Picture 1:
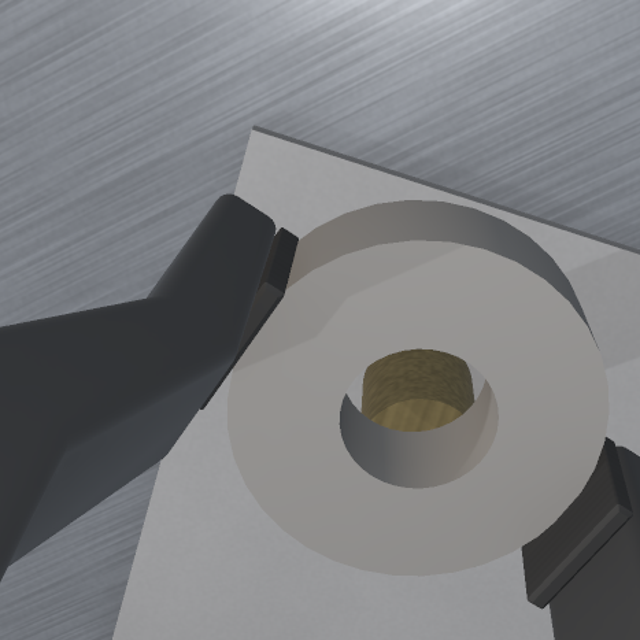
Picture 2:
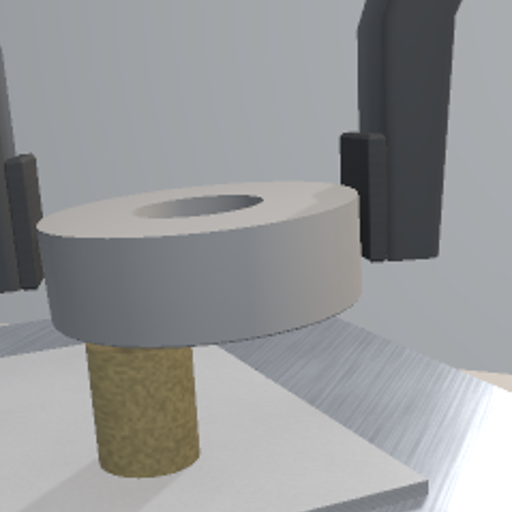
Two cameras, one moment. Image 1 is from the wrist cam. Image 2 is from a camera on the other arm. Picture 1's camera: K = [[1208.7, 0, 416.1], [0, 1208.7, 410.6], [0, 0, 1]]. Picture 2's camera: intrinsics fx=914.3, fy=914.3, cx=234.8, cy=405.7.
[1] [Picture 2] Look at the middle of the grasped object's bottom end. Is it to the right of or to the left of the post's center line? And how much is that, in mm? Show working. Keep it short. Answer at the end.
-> Leading end at [207, 302], post at [138, 337]
Gap along the axis ≈ 7.4 mm
Pushed straight on, it lands at [210, 355]
Its miss has a component of 70.8 px to the right
Scale that way ≈ 7.1 px/mm
Offset = 70.8 / 7.1 = 10.0 mm
So: 10.0 mm right
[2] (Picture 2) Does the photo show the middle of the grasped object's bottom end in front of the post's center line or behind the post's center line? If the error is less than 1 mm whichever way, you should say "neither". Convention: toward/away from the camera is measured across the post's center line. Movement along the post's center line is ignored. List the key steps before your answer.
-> Picture 2: leading end at [207, 302], post at [138, 337]
Picture 1: leading end at [414, 368], post at [419, 453]
Let g be the gap along the axis, d the offset away from picture 2's camera, and s the offset to the right in picture 2
s ≈ 10.0 mm
In picture 2 it looks 3.9 mm out along the axis: 0.96 g + 0.27 d - 0.01 s = 3.9
In picture 1 it looks -0.3 mm across the axis (right is positive): -0.63 d - 0.78 s = -0.3
Solving: g = 7.5 mm, d = -11.9 mm
So: in front
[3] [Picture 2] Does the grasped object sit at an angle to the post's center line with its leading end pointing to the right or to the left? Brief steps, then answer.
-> Leading end at [207, 302]
10 mm back along its center line: [199, 226]
If it were straight, that would be at [202, 226]
The difference has a component of 2.9 px to the left
At about 7.77 px/mm, that's 2.9 / 7.77 = 0.4 mm
Its rear end leans asin(0.4 / 10) = 2° that way, so its leading end points to the right
So: right
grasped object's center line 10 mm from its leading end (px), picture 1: [418, 409]
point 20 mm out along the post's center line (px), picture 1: [422, 540]
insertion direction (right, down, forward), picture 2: [0.06, 0.94, 0.35]
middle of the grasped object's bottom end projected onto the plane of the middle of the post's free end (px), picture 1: [413, 341]
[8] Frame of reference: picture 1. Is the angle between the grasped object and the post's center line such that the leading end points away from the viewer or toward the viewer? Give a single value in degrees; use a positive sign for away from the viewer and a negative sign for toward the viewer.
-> -1
